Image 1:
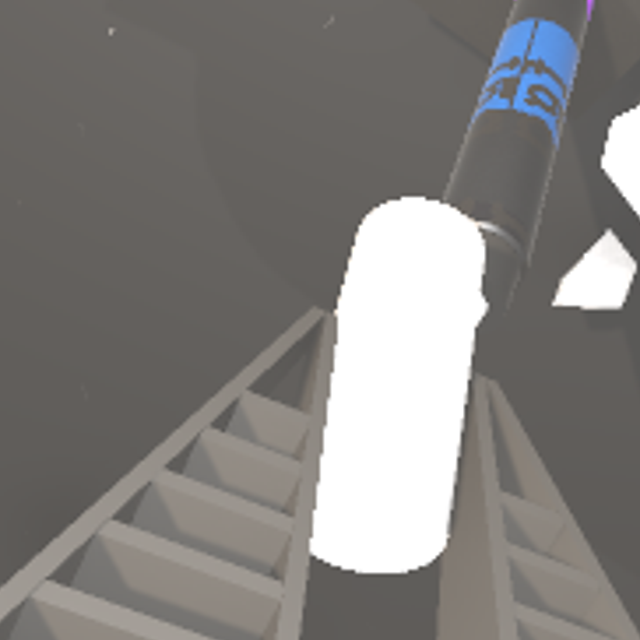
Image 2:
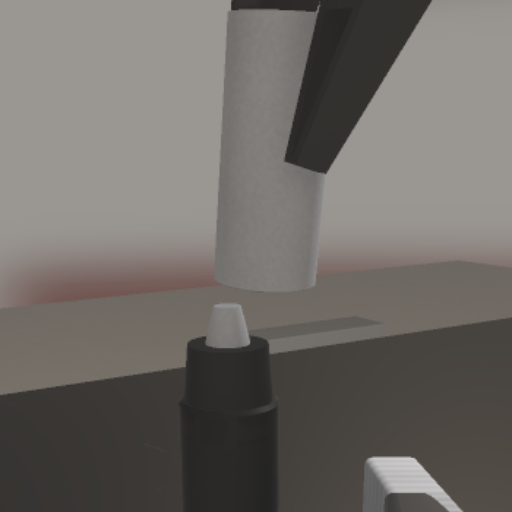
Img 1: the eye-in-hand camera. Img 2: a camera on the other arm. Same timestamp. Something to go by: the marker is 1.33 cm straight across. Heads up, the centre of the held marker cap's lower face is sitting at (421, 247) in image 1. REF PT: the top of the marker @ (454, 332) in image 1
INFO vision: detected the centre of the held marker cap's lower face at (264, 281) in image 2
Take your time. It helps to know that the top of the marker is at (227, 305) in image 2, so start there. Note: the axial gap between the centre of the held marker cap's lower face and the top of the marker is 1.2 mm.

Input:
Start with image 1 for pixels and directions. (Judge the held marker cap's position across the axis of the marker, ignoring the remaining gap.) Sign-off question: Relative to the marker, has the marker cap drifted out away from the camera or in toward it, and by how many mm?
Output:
In toward the camera, 14 mm
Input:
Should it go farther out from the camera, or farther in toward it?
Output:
Farther out from the camera, 14 mm.
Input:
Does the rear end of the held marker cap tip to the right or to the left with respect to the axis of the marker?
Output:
Right
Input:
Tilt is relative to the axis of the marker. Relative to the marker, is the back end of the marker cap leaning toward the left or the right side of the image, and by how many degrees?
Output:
Toward the right side, 5.9 degrees
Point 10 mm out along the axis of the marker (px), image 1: (437, 388)
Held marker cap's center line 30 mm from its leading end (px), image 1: (381, 440)
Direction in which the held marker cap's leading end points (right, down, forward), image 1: [0.12, -0.55, 0.83]
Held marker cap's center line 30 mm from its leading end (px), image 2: (278, 85)
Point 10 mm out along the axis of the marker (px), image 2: (226, 236)
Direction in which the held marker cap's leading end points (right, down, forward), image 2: [-0.05, 0.94, 0.33]
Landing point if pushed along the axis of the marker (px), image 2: (264, 288)
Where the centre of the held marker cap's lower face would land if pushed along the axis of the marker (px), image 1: (423, 240)
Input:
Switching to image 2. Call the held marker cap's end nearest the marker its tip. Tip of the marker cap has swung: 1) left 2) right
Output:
1
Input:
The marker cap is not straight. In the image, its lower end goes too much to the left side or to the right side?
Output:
left
